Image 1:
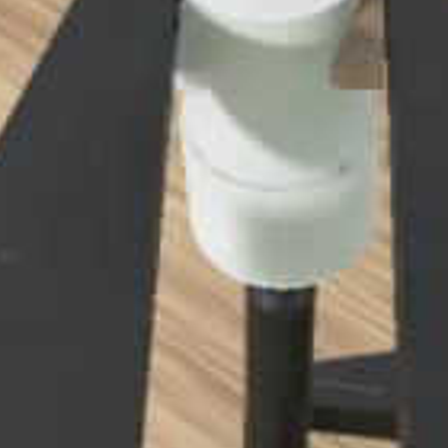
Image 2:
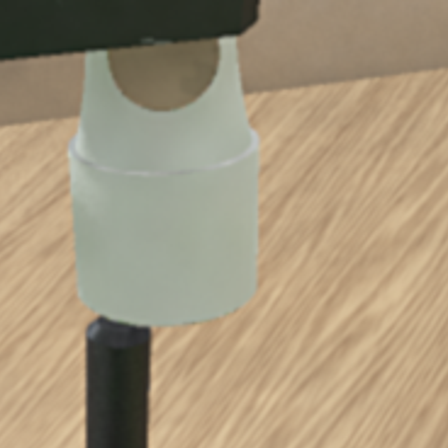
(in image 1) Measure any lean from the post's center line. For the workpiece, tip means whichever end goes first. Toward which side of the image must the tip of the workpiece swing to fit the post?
Left

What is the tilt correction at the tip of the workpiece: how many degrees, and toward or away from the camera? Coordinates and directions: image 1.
3° toward the camera

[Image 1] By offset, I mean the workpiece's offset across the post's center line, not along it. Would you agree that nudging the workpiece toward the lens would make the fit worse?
No

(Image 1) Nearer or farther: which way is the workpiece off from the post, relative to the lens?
Farther
